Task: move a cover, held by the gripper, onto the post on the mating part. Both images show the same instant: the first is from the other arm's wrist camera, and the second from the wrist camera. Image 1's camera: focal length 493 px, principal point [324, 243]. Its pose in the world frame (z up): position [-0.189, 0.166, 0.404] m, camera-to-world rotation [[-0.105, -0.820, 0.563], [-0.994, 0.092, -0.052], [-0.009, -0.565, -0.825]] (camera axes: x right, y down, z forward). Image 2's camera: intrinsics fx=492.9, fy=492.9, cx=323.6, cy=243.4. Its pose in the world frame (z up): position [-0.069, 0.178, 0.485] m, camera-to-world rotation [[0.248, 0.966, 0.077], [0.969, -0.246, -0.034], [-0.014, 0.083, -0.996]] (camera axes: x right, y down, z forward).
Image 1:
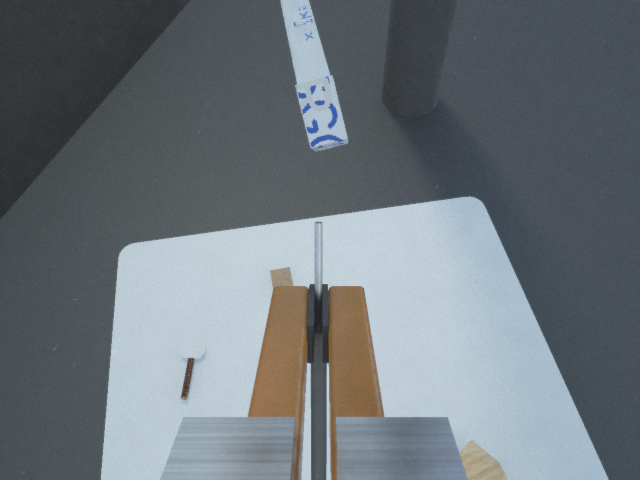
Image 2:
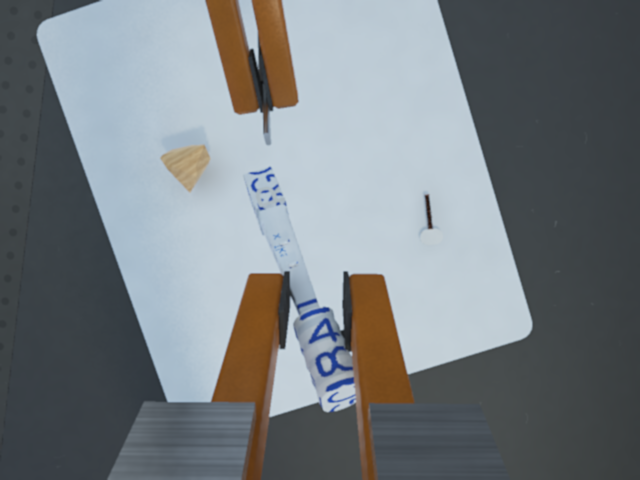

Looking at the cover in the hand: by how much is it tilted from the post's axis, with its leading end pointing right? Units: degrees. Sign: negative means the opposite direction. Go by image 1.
14
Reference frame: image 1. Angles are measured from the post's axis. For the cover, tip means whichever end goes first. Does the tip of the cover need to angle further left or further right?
Further left
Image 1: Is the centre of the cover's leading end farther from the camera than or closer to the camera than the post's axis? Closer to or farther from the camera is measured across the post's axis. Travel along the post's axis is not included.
farther
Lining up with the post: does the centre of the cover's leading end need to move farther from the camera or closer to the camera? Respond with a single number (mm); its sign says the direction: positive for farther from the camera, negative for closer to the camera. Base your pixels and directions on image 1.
-1.5
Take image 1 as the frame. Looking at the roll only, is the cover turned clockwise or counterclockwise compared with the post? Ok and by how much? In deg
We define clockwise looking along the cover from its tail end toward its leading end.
clockwise, 3°
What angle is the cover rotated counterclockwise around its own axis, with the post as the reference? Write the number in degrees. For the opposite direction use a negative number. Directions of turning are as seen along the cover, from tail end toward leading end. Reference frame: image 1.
-3
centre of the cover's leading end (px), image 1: [330, 146]
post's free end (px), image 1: [318, 222]
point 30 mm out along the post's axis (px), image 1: [318, 120]
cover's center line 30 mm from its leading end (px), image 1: [305, 44]
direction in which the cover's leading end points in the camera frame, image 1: [0.24, 0.96, 0.11]
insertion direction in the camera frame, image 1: [0.00, 0.99, 0.12]
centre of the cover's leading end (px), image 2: [260, 184]
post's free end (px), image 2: [267, 139]
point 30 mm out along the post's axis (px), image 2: [269, 194]
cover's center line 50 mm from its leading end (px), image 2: [301, 290]
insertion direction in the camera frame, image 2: [-0.09, -0.80, 0.60]
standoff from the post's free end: 22.6 mm
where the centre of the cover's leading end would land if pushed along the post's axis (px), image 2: [259, 143]
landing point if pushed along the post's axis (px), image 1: [330, 222]
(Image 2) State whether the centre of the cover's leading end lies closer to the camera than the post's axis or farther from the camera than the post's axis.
farther
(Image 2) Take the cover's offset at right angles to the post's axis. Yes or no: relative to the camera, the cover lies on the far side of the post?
Yes
